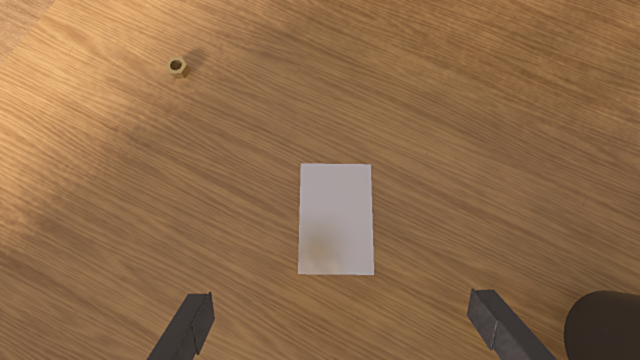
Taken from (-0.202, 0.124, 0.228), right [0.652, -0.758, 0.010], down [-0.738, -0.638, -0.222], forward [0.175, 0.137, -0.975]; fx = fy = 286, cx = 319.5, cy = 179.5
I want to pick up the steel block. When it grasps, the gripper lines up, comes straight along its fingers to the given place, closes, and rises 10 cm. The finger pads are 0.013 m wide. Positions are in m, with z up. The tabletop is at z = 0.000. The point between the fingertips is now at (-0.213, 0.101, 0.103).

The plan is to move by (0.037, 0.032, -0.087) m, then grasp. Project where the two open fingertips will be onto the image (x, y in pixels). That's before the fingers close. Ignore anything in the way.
(259, 211) and (400, 209)

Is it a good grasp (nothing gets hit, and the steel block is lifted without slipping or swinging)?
Yes.

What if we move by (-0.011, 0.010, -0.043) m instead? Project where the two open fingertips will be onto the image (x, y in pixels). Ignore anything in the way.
(213, 293) and (403, 291)

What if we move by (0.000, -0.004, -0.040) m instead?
(244, 295) and (436, 292)

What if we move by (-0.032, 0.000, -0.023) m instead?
(181, 351) and (405, 347)

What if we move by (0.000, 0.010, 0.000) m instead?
(197, 289) and (449, 285)

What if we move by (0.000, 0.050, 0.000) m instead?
(131, 224) and (373, 222)

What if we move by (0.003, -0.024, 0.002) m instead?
(260, 340) and (524, 336)

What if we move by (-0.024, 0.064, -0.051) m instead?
(138, 245) and (314, 243)

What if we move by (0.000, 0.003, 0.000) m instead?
(208, 300) and (462, 296)
